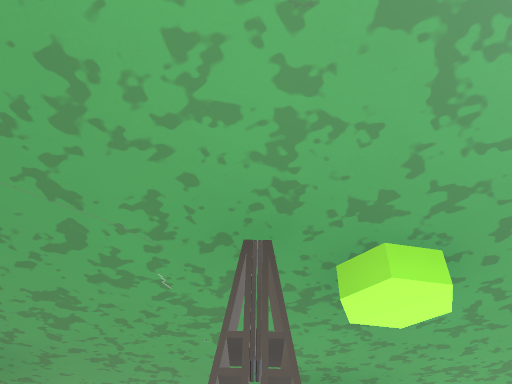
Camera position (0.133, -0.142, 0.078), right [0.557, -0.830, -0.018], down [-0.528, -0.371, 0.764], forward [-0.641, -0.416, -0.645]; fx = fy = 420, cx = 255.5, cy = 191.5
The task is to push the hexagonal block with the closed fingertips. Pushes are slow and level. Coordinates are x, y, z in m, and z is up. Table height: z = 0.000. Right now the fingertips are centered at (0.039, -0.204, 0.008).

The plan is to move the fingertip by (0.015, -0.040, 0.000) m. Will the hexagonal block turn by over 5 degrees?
Yes.

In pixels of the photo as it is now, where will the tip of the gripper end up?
(384, 273)

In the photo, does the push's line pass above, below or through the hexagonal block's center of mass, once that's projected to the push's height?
Above it

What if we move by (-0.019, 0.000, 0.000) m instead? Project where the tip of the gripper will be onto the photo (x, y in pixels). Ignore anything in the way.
(225, 279)

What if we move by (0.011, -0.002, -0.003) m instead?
(284, 232)

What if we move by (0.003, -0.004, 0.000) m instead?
(271, 255)

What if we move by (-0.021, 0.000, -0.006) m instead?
(224, 266)
